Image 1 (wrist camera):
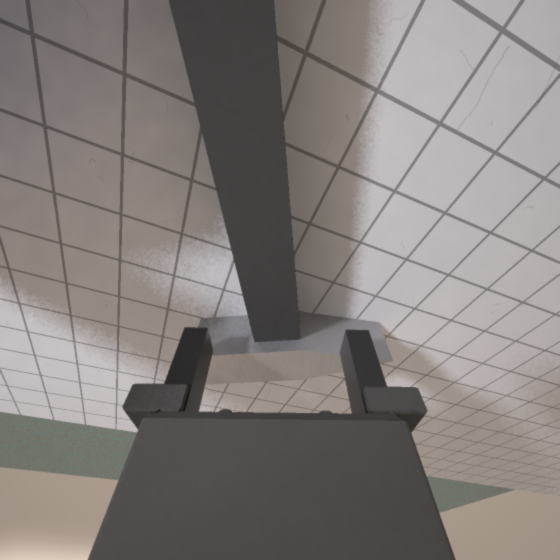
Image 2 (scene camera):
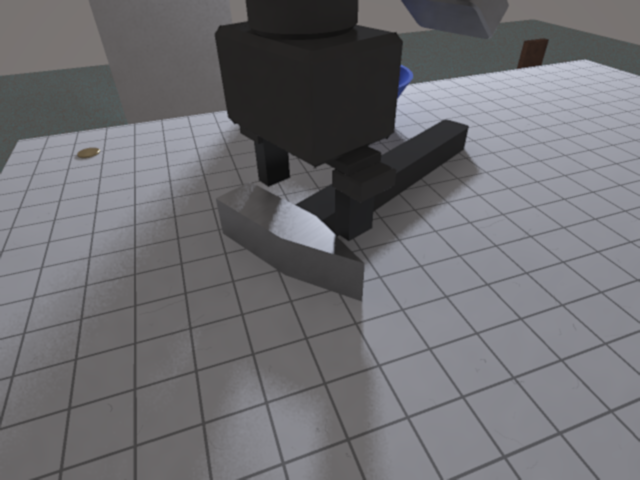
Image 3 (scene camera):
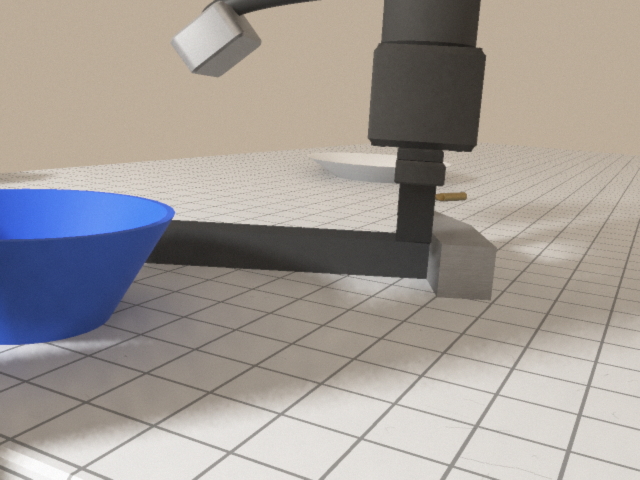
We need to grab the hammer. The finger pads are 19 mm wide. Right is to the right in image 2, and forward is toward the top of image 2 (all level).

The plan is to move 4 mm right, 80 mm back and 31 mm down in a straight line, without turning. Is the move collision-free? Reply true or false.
false
